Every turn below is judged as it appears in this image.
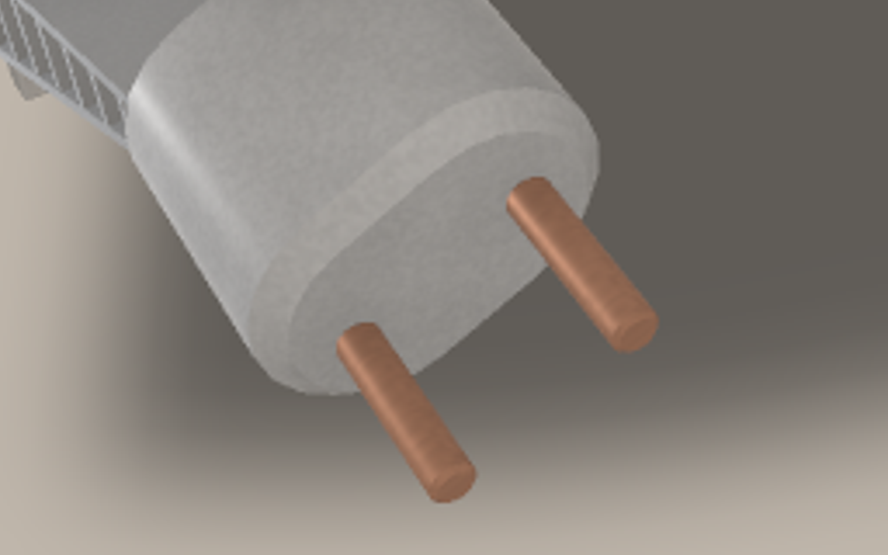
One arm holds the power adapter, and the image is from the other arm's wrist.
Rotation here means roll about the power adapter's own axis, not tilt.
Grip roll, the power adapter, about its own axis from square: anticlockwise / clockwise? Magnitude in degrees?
27° anticlockwise
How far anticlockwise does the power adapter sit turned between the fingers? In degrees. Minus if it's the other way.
+27
